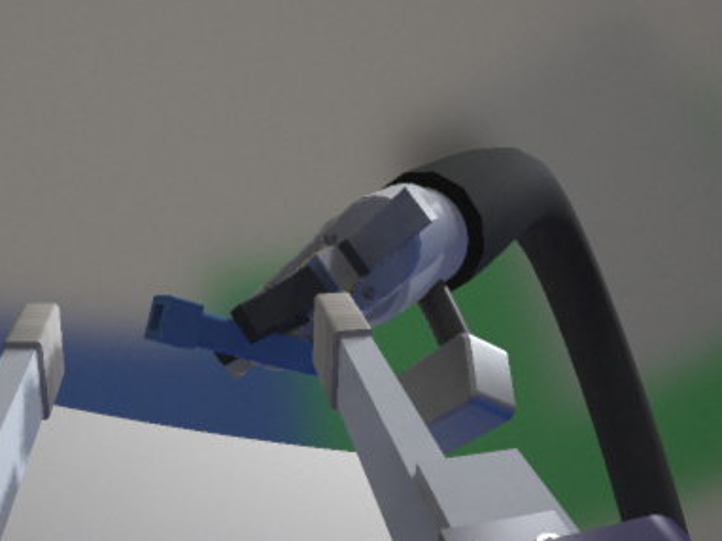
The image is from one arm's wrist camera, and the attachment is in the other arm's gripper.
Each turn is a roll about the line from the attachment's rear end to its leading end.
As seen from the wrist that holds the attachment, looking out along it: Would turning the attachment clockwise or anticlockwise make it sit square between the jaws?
Clockwise
